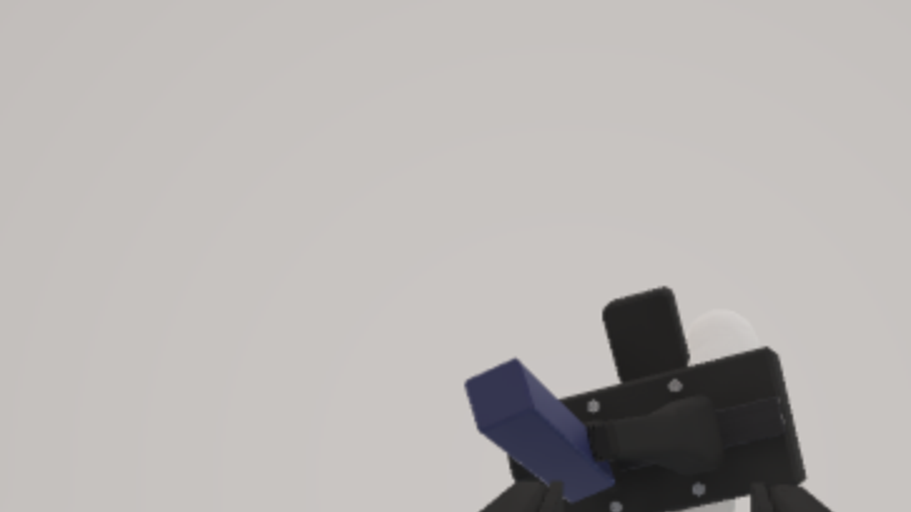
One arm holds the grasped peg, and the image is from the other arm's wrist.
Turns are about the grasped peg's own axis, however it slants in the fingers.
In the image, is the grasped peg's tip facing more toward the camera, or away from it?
toward

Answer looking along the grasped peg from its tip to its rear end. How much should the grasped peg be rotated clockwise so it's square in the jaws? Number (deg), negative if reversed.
11
